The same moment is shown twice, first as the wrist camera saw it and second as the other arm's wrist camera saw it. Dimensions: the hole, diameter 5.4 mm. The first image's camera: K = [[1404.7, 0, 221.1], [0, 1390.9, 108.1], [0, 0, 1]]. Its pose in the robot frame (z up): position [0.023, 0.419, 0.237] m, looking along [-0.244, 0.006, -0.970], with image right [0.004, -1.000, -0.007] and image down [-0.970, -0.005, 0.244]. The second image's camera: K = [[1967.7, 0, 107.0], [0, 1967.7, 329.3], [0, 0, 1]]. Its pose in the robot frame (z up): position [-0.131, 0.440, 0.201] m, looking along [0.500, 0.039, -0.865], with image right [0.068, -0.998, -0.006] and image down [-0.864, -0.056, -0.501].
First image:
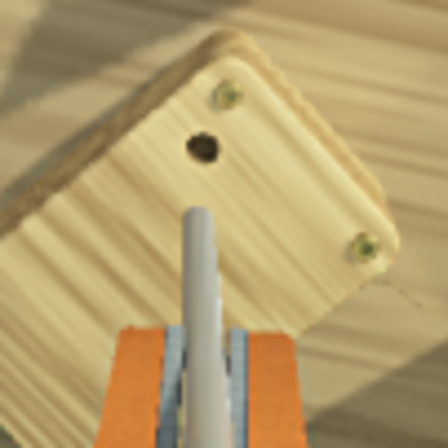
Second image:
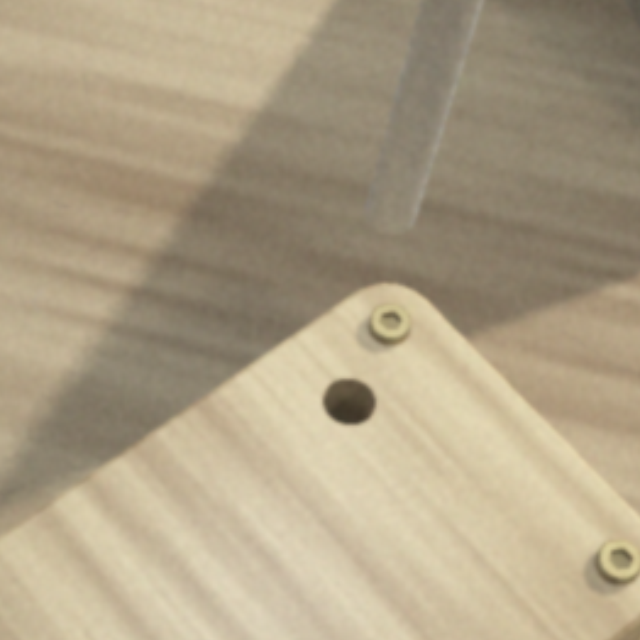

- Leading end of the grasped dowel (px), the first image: (197,220)
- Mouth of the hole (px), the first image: (202,149)
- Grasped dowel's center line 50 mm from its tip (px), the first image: (205,383)
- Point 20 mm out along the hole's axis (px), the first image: (199,187)
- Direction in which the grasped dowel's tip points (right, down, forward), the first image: [-0.03, -0.24, 0.97]
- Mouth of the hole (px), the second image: (349,401)
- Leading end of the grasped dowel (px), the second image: (389,215)
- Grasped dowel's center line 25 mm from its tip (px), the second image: (442,31)
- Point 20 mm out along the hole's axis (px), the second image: (371,299)
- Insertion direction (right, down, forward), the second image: [0.01, 0.50, 0.87]
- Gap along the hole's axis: 34.3 mm
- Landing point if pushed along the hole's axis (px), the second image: (349,404)
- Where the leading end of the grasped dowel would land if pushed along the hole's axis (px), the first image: (202,150)
